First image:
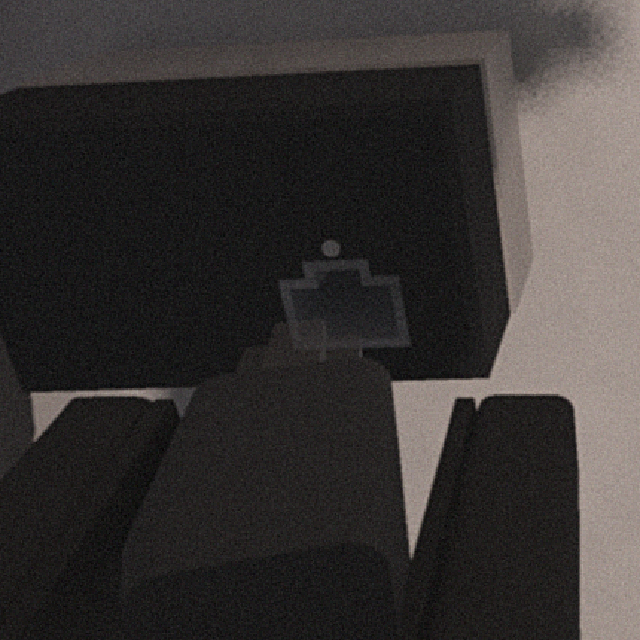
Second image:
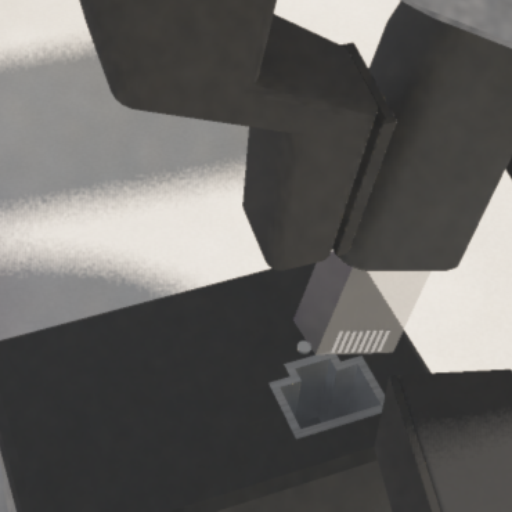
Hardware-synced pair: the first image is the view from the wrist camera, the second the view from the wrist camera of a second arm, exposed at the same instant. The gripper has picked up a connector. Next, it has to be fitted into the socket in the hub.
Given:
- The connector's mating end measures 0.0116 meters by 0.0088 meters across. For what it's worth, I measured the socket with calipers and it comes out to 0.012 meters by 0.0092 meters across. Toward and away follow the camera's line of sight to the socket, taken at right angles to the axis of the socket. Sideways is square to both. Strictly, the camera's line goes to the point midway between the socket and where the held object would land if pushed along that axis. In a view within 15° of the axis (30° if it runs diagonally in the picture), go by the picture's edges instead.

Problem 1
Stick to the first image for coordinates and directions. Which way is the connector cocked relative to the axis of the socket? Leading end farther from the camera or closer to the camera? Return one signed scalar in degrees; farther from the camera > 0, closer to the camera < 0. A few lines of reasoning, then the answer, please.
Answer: Leading end at (306, 369)
30 mm back along its center line: (287, 499)
If it were straight, that would be at (173, 564)
The difference has a component of 93.9 px closer to the camera
At about 9.95 px/mm, that's 93.9 / 9.95 = 9.4 mm
Its back end leans asin(9.4 / 30) = 18° that way, so its leading end points farther from the camera
Final answer: 18
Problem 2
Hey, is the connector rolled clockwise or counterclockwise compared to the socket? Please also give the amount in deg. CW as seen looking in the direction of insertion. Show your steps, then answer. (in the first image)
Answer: Across its leading end, its midline runs from (248, 377) to (363, 362)
Matched to the socket, that would run from (249, 379) to (362, 361)
So it's rolled about 2° clockwise
Final answer: 2° clockwise
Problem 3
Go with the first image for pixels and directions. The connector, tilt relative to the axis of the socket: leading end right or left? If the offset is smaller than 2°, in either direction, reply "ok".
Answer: left
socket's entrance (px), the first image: (345, 313)
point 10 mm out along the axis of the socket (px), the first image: (317, 354)
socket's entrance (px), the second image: (330, 396)
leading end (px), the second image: (342, 337)
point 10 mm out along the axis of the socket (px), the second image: (339, 353)
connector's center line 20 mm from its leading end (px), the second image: (398, 209)
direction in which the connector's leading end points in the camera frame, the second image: [-0.24, 0.84, 0.49]
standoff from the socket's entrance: 13.3 mm
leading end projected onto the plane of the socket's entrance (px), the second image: (330, 396)
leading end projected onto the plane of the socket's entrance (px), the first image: (345, 313)
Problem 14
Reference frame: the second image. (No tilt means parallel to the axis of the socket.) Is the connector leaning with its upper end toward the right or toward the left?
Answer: Its upper end is leaning toward the right.
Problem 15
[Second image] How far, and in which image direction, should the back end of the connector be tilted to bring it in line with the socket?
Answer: 9° to the left
